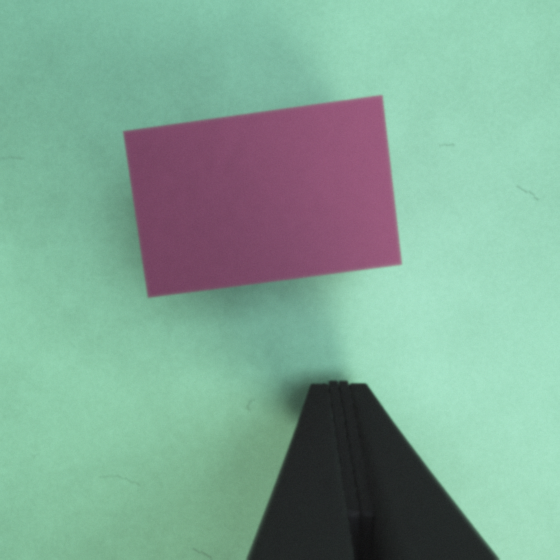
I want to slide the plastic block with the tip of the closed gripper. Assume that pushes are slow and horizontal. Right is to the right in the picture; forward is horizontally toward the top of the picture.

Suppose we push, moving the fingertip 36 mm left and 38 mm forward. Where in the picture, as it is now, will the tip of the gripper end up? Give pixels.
(180, 249)

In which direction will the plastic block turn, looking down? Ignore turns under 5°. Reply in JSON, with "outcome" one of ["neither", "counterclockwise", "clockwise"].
{"outcome": "clockwise"}
